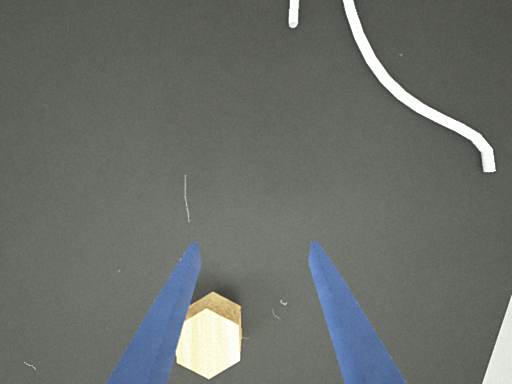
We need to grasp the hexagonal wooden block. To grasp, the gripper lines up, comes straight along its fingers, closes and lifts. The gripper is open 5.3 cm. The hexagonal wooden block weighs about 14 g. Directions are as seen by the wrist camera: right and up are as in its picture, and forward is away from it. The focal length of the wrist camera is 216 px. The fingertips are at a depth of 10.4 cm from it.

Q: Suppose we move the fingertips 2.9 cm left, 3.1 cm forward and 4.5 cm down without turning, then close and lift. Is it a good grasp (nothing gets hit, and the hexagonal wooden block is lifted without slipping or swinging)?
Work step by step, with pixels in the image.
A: Open fingertips: (166, 309) and (250, 308)
Their height above the table: 1.0 cm
Way in: clear.
The fingers overlap it by 1.5 cm from their tips.
Width at the pads: 3.6 cm
Once gripped, the pads press on it head-on.
Weight: about 14 g
Center of mass: (211, 332)
The pads can hold that.
Answer: Yes.
